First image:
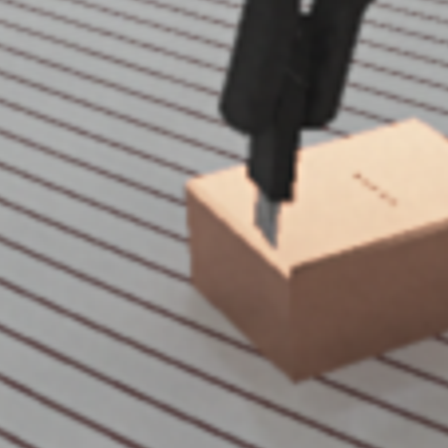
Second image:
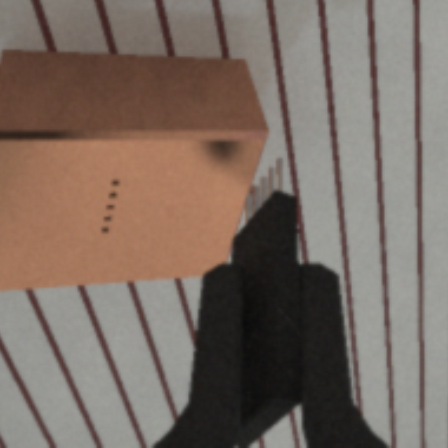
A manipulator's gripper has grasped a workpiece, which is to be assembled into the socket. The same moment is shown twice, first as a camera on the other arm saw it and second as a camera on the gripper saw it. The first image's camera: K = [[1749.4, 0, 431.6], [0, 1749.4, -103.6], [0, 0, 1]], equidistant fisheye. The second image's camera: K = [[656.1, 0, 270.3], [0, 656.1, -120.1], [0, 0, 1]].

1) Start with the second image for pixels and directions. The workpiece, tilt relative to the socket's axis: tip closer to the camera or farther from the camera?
closer

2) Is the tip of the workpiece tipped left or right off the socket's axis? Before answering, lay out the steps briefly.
Tip at [264, 177]
30 mm back along its center line: [261, 395]
If it were straight, that would be at [323, 377]
The difference has a component of 63.5 px left
At about 8.34 px/mm, that's 63.5 / 8.34 = 7.6 mm
Its back end leans asin(7.6 / 30) = 15° that way, so its tip points right
So: right

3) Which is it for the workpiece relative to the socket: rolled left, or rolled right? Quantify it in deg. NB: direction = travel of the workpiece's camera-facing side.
14° right

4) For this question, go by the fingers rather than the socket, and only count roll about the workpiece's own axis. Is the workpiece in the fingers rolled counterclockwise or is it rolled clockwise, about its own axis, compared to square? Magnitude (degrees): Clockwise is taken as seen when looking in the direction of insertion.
29° clockwise
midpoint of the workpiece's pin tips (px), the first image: [264, 237]
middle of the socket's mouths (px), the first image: [375, 188]
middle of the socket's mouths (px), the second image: [110, 207]
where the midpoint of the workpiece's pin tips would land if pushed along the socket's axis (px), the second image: [260, 167]
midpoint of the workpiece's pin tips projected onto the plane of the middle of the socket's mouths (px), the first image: [265, 250]

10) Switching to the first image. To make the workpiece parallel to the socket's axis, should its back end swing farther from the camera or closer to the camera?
closer

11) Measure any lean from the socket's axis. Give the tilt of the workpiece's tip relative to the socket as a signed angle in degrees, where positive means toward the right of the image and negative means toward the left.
-8°
